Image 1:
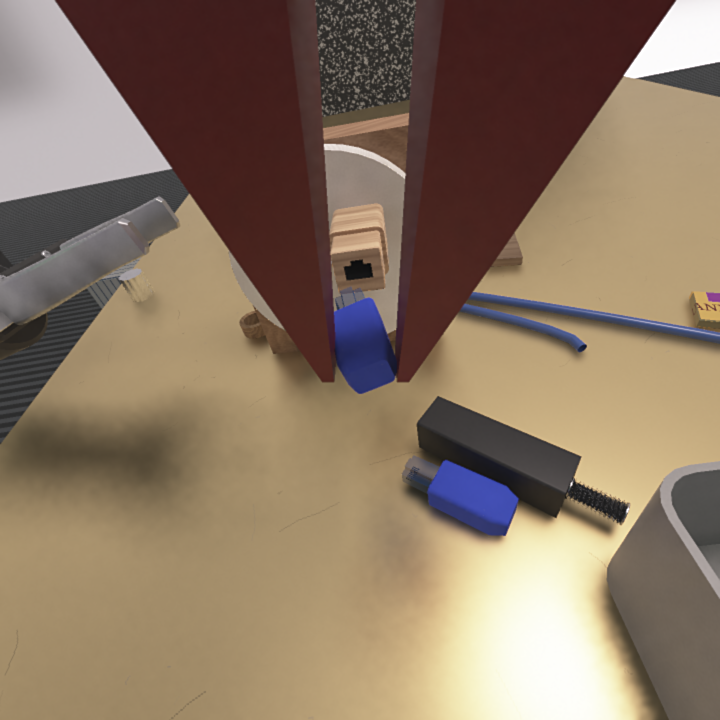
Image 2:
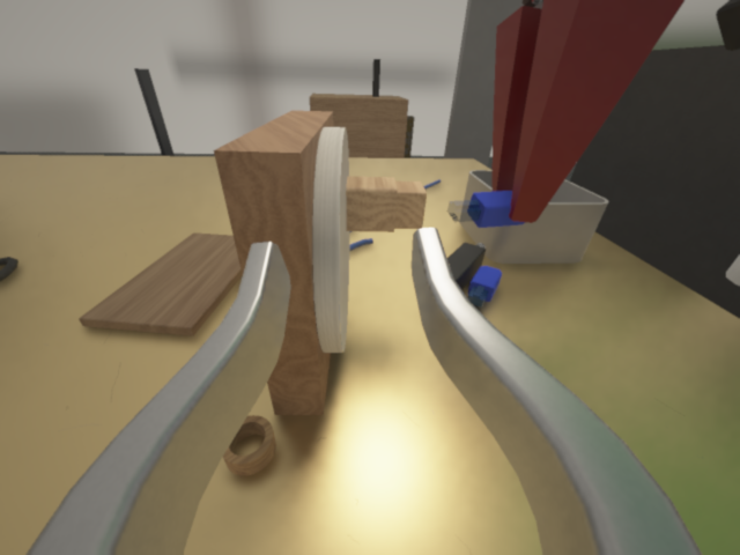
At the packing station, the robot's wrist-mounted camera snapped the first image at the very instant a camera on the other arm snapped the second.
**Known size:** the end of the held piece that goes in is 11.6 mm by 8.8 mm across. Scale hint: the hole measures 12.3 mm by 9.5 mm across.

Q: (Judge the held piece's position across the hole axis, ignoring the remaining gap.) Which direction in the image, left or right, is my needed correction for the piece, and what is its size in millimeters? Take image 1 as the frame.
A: Right, 2.8 mm

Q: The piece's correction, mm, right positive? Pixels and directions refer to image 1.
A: 2.8 mm

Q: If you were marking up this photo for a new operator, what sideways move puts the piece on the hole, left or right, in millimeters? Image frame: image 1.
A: Right, 2.8 mm

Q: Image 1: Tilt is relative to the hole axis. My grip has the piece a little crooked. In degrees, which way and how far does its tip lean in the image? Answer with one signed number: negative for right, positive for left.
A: 10°

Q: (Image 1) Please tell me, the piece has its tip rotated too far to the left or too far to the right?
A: Too far to the left.

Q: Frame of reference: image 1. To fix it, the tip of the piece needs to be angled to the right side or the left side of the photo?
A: It needs to be angled to the right side.

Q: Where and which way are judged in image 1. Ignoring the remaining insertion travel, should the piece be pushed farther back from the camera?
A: No.

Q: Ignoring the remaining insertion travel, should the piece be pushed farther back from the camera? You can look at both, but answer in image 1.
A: No.

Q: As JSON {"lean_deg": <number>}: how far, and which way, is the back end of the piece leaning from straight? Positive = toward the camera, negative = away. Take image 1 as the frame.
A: {"lean_deg": 3}

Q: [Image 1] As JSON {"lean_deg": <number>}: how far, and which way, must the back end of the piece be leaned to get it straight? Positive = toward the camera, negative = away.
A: {"lean_deg": -3}

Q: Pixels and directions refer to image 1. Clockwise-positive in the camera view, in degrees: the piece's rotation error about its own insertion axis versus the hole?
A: -12°

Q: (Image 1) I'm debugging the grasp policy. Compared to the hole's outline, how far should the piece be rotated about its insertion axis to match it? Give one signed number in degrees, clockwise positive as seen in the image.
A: 12°
